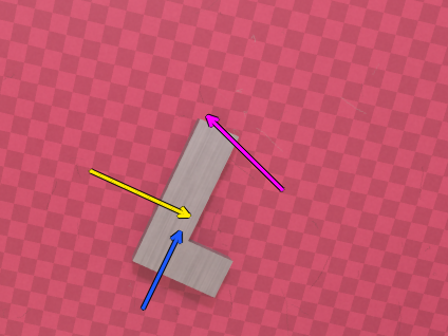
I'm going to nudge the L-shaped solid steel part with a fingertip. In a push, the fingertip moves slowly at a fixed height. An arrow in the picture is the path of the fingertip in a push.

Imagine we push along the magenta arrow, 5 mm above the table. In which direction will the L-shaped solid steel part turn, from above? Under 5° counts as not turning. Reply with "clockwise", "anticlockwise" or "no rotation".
anticlockwise
